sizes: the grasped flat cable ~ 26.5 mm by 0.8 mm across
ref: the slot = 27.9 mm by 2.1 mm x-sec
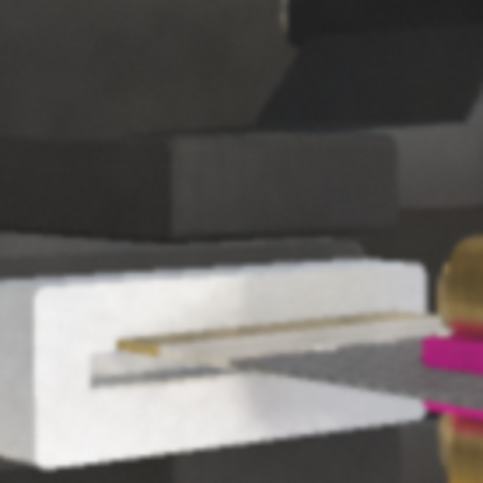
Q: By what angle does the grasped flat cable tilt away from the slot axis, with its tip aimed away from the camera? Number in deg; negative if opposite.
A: 1.4
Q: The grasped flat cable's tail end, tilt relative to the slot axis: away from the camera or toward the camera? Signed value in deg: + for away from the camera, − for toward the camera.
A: -1.4
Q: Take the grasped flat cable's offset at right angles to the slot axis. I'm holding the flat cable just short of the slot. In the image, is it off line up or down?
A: up
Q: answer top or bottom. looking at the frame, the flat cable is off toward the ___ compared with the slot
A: top
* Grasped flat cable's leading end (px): (262, 329)
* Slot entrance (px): (245, 358)
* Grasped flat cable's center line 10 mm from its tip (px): (383, 345)
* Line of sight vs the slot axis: 47.6 degrees
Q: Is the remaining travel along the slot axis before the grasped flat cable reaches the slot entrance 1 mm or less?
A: Yes
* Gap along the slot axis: 0 mm
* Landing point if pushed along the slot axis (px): (257, 328)
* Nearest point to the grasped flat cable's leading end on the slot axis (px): (250, 359)
